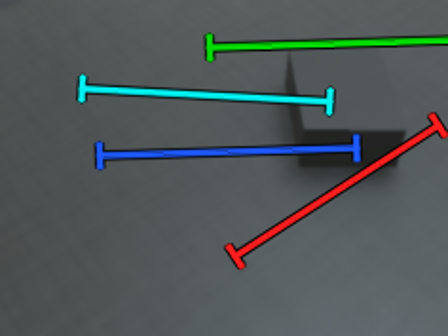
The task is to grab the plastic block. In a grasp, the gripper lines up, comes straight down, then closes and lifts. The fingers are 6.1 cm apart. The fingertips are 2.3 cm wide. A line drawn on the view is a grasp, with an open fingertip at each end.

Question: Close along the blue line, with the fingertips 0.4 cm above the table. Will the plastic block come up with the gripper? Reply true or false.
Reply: false
